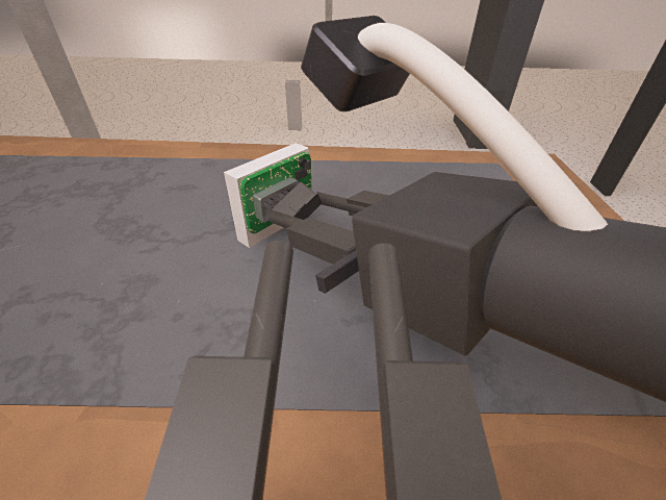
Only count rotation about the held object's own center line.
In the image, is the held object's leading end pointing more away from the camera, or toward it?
Away
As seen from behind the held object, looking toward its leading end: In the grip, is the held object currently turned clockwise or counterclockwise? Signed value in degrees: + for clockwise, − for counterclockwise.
-29
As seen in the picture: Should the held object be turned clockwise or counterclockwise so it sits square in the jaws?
Clockwise
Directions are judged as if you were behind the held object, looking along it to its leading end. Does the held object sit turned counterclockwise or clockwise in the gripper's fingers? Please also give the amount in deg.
Counterclockwise, 29°
